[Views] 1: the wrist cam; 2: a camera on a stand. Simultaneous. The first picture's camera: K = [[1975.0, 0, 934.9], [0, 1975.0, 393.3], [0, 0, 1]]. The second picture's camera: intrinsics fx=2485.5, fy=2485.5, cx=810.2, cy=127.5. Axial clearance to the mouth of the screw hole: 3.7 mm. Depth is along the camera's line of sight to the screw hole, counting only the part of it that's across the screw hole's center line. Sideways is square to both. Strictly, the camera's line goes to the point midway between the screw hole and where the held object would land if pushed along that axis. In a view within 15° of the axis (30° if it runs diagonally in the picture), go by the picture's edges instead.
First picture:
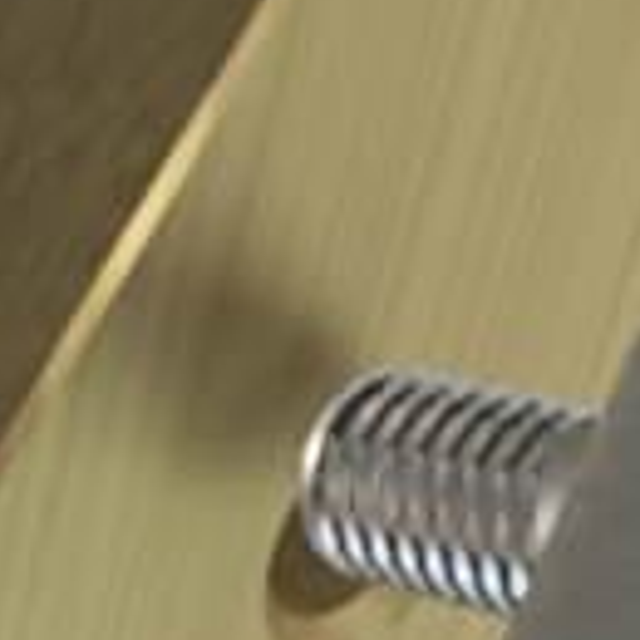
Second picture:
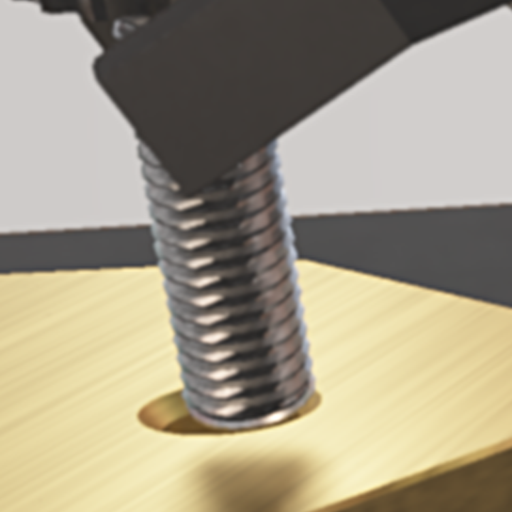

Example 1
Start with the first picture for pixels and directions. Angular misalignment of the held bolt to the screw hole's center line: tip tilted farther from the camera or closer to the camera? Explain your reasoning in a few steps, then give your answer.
If it were straight, the held bolt would be seen about 56° from end-on
It's seen about 46° from end-on
Its back end leans 56 - 46 = 10° closer to the camera, so its tip points farther from the camera
Answer: farther
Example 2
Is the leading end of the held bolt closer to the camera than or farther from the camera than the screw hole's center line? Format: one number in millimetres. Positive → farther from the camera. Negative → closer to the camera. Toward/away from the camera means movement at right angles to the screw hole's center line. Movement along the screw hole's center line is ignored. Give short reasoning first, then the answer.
The first picture: tip at [375, 468], screw hole at [377, 532]
The second picture: tip at [251, 396], screw hole at [230, 406]
Let g be the gap along the axis, d the offset away from the first picture's camera, and s the offset downward in the first picture
s ≈ -3.0 mm
In the first picture it looks -2.0 mm out along the axis: 0.84 g + 0.55 d + 0.01 s = -2.0
In the second picture it looks 1.9 mm across the axis (right is positive): -0.5 d + 0.87 s = 1.9
Solving: g = 3.6 mm, d = -9.0 mm
Answer: -9.0
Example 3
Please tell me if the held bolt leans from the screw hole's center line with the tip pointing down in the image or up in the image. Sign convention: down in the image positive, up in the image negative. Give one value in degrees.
12
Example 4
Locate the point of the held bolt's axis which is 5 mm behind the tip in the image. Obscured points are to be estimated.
[443, 485]
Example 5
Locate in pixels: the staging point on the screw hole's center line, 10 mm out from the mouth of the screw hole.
[504, 609]
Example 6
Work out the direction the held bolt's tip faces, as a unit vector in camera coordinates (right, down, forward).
[-0.86, -0.17, 0.48]
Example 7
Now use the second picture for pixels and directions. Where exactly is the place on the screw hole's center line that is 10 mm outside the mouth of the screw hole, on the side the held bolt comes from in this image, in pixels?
[222, 305]
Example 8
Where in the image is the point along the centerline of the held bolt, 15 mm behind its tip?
[227, 255]
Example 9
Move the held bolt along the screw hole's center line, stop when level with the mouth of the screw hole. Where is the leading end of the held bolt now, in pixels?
[254, 435]
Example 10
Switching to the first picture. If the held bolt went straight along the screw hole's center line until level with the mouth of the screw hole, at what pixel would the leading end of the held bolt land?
[326, 439]
